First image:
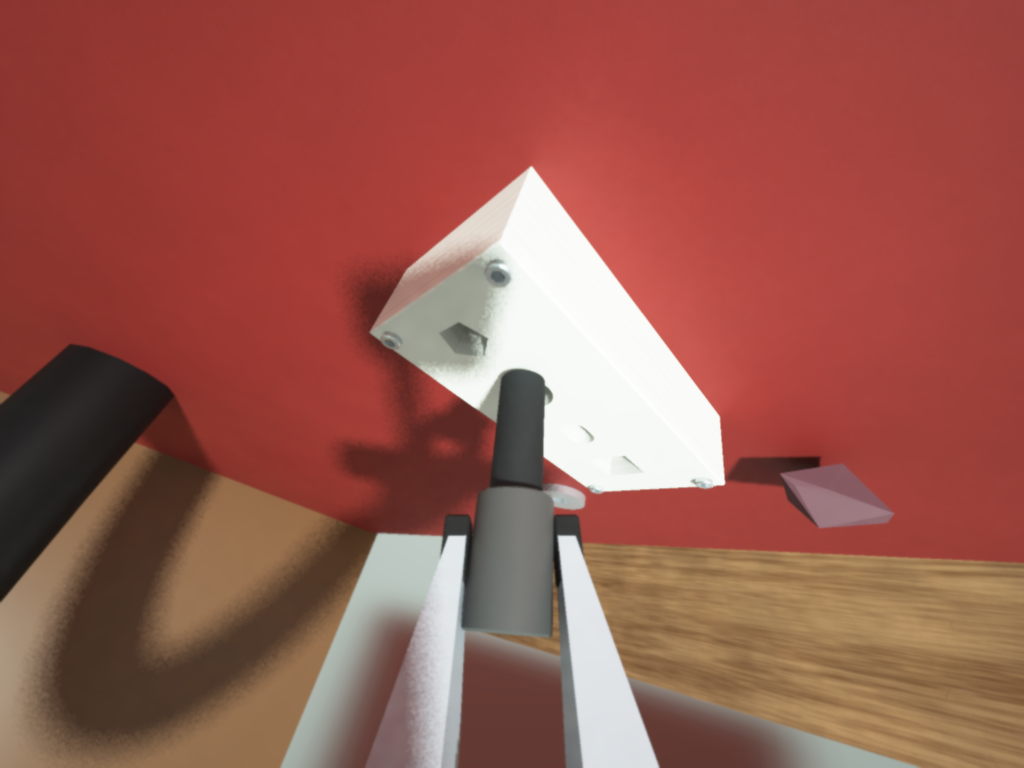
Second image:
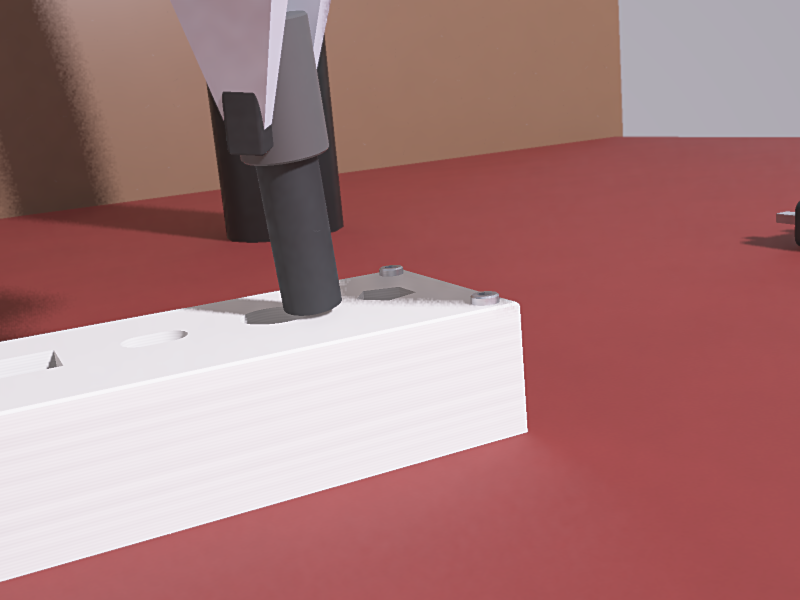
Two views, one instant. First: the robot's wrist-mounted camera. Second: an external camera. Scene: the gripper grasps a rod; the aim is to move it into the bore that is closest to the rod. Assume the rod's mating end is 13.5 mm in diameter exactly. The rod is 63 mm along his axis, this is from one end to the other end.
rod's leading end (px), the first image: (523, 382)
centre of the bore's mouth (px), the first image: (527, 393)
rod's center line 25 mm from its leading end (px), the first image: (517, 460)
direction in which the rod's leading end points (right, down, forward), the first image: [0.07, -0.83, 0.55]
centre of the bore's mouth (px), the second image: (275, 315)
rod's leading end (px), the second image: (312, 303)
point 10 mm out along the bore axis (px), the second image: (270, 272)
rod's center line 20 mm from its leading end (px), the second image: (297, 220)
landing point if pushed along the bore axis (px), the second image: (313, 313)
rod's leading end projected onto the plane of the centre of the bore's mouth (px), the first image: (524, 376)
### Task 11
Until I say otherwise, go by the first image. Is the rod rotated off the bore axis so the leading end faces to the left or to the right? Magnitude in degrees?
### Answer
left, 9°
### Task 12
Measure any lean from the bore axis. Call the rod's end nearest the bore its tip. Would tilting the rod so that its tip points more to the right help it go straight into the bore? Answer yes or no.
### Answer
yes
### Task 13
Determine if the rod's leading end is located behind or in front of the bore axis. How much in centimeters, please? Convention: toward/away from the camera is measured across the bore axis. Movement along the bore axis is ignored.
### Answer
in front, 0.87 cm
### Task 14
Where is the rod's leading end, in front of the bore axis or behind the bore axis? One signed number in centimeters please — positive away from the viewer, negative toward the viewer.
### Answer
-0.87
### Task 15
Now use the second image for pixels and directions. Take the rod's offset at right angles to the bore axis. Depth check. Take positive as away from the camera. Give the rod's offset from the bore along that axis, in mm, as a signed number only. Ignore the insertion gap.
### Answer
-2.4
